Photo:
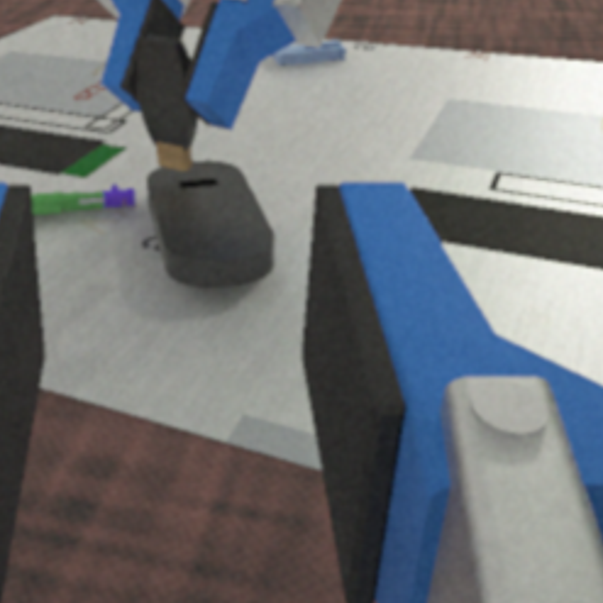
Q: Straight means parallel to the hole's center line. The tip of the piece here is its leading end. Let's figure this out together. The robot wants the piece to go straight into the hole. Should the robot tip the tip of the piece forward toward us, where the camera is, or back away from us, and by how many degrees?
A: Forward toward us, 8.7 degrees.

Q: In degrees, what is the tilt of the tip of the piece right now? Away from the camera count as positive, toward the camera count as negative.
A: +8.7°

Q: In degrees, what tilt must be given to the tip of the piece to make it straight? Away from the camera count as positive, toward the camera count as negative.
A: -8.7°

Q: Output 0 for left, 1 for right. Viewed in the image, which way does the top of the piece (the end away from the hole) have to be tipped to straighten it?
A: 1

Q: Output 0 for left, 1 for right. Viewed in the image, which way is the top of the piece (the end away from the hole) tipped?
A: 0

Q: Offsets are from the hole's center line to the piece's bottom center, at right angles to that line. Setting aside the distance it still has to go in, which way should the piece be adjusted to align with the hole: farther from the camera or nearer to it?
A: Nearer

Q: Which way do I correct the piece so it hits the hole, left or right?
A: right

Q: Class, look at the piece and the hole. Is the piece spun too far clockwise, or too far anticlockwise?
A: clockwise

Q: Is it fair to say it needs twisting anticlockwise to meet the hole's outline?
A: Yes
